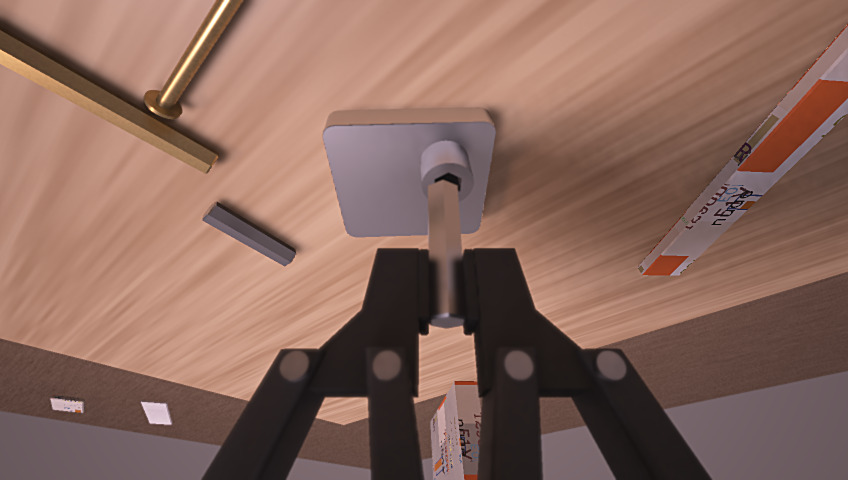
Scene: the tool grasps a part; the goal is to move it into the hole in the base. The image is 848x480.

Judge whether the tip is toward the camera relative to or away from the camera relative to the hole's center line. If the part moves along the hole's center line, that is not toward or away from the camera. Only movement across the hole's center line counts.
toward
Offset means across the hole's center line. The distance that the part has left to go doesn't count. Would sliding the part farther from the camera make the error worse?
No
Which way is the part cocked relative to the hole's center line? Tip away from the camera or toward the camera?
toward
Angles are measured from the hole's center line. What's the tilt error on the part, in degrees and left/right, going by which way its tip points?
4° right
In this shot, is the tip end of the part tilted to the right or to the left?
It's tilted to the right.
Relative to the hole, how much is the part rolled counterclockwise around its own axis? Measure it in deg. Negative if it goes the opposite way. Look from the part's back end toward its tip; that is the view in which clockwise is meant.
0
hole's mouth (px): (447, 185)
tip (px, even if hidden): (442, 189)
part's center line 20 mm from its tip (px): (444, 257)
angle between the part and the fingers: 0 degrees
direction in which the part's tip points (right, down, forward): [0.00, -0.84, 0.54]
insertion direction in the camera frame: [-0.04, -0.73, 0.68]
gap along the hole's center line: 8.5 mm
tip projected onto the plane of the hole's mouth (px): (439, 170)
